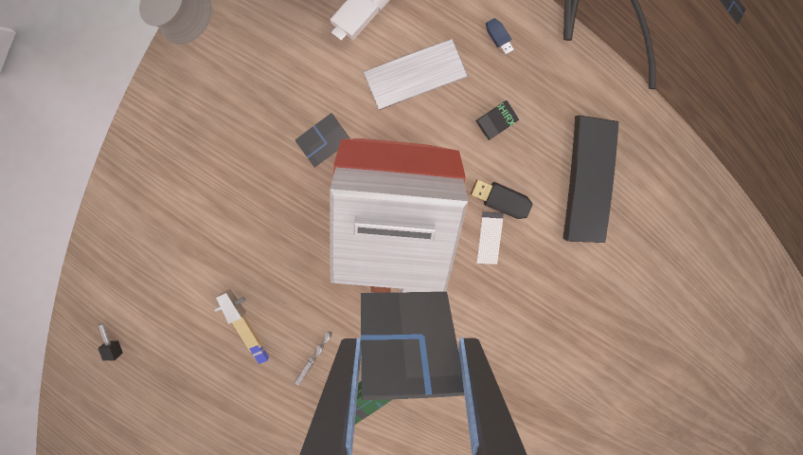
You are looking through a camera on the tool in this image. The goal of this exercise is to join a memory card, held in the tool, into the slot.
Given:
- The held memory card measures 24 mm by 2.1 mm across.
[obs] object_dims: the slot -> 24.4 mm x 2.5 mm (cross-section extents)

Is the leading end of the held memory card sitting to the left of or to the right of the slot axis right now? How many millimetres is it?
Right, 3.1 mm
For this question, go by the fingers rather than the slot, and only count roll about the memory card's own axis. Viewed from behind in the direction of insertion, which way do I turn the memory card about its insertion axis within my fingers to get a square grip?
Anticlockwise
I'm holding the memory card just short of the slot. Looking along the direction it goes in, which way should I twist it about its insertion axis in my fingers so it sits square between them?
Counterclockwise
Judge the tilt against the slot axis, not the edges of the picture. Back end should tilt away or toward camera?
toward
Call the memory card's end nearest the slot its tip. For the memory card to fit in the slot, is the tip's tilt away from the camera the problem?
No
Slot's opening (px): (394, 233)
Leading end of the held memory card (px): (403, 294)
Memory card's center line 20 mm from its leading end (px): (409, 354)
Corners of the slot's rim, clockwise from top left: (357, 227), (431, 233), (430, 239), (357, 233)
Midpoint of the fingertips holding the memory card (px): (410, 343)
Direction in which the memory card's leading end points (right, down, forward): [-0.07, -0.63, 0.77]
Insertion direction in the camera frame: [0.00, -0.61, 0.79]
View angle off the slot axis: 39 degrees
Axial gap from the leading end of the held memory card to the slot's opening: 27.8 mm
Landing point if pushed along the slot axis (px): (403, 232)
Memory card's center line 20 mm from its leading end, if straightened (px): (403, 353)
